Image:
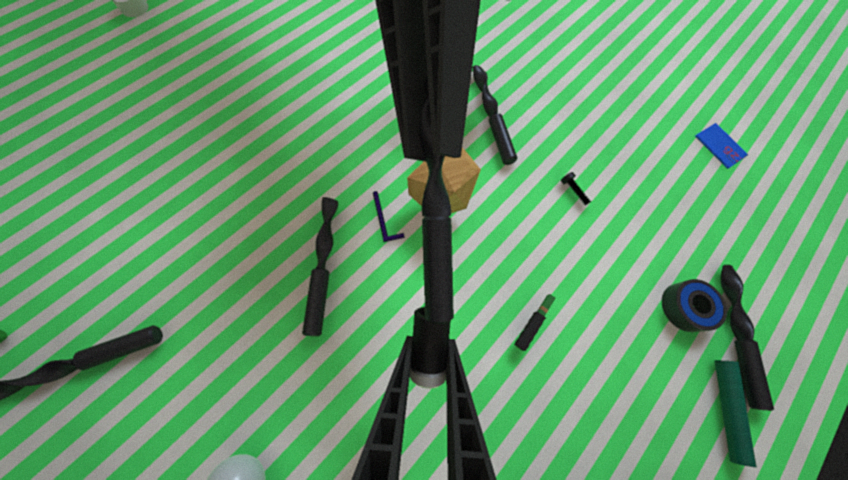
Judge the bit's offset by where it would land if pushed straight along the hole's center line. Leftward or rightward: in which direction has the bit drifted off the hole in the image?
Rightward

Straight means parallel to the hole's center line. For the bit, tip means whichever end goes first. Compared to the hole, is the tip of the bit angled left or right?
Right.

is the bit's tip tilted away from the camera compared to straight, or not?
no

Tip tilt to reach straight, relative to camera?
3° away from the camera.

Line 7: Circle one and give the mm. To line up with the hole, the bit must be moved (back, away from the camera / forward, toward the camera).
Back, away from the camera, 8.8 mm

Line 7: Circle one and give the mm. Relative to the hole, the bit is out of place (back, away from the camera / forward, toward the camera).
Forward, toward the camera, 8.8 mm
